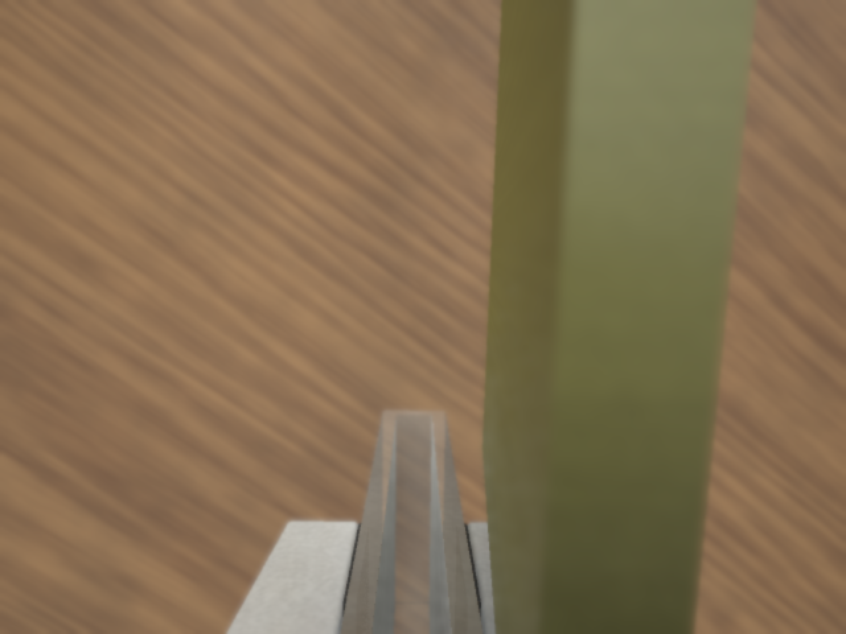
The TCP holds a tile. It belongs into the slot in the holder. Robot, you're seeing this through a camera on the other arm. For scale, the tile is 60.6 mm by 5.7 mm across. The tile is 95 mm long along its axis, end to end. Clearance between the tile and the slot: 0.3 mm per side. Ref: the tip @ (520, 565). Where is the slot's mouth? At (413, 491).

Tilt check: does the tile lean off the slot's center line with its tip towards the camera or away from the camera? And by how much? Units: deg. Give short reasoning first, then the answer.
If it were straight, the tile would be seen about 59° from end-on
It's seen about 60° from end-on
Its rear end leans 60 - 59 = 1° away from the camera, so its tip points towards the camera
Final answer: Towards, 1°
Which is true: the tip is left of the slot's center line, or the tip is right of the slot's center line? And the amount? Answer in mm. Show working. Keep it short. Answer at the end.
Tip at (520, 565), slot at (413, 491)
Gap along the axis ≈ 0.5 mm
Pushed straight in, it lands at (520, 570)
Its miss has a component of 107.0 px right
Scale that way ≈ 9.16 px/mm
Offset = 107.0 / 9.16 = 11.7 mm
Final answer: Right, 11.7 mm
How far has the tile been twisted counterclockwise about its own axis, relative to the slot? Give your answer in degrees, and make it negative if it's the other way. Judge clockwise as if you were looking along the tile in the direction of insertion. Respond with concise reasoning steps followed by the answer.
Across its tip, its midline runs from (490, 563) to (551, 567)
Matched to the slot, that would run from (490, 565) to (550, 566)
So it's rolled about 5° clockwise
Final answer: -5
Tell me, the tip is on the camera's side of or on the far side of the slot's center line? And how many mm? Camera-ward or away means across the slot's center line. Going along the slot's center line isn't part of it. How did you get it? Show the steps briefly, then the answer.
Tip at (520, 565), slot at (413, 491)
Gap along the axis ≈ 0.5 mm
Pushed straight in, it lands at (520, 570)
Its miss has a component of 73.1 px towards the camera
Scale that way ≈ 4.58 px/mm
Offset = 73.1 / 4.58 = 16.0 mm
Final answer: Camera's side, 16.0 mm
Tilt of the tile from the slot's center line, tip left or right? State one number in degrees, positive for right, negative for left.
-1
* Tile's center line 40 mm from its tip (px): (544, 129)
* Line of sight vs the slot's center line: 65°
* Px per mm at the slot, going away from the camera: 3.6
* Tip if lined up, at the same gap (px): (413, 487)
